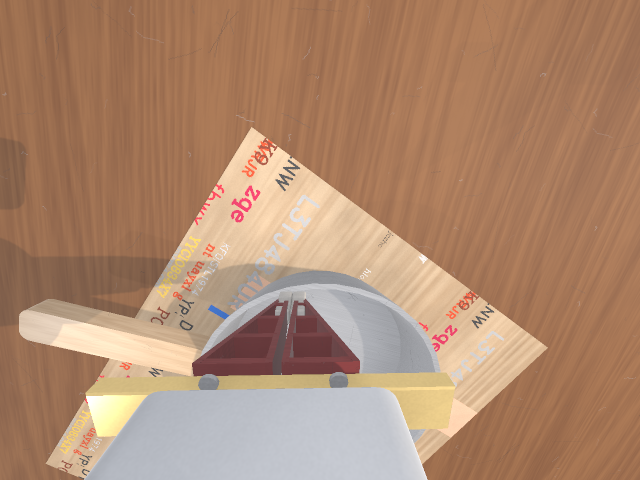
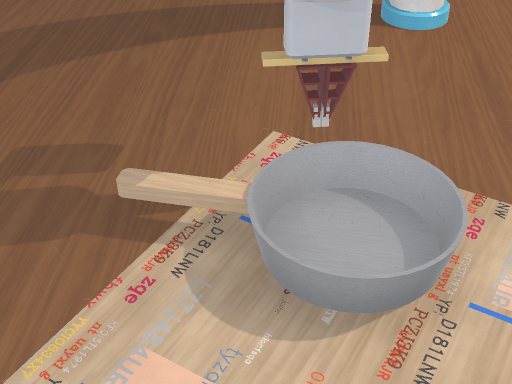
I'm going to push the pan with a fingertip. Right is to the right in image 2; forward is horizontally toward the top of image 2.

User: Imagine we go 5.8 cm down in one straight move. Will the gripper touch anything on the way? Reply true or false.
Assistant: true
